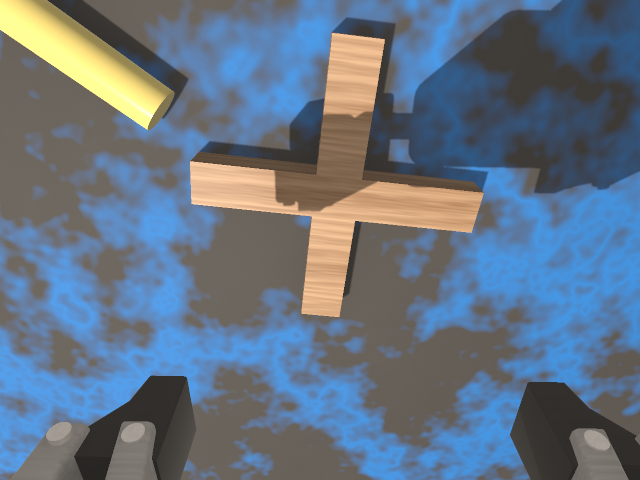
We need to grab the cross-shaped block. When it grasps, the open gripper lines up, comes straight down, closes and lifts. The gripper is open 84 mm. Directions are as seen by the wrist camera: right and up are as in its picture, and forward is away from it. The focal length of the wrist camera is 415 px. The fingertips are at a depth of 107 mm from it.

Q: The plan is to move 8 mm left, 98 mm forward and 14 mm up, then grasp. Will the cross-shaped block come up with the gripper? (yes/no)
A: yes
